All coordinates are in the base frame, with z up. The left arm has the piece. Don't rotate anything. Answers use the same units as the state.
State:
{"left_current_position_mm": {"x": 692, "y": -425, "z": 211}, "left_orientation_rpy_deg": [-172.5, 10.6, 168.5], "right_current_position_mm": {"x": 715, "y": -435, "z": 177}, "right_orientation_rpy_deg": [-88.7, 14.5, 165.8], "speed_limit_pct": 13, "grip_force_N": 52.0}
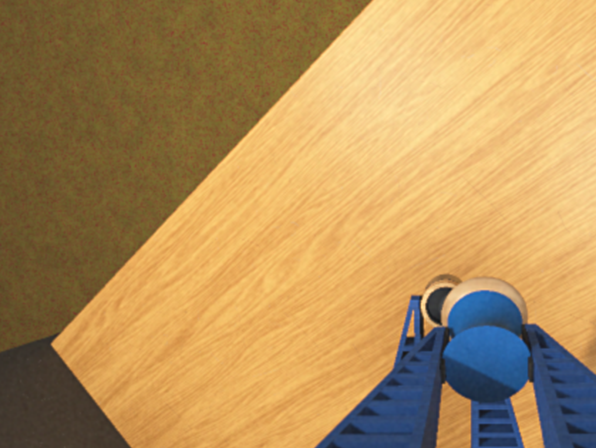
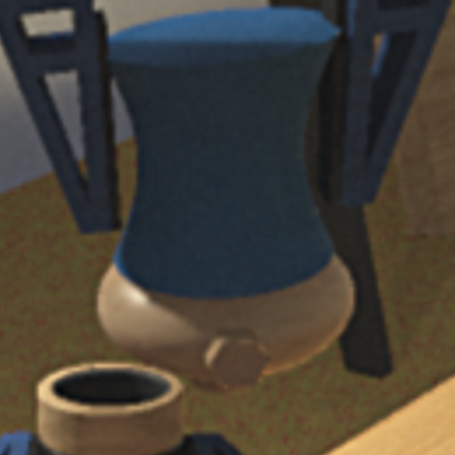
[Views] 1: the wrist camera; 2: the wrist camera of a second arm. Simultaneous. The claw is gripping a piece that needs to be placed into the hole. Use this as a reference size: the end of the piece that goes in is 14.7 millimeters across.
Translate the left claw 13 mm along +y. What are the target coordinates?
{"x": 692, "y": -412, "z": 211}
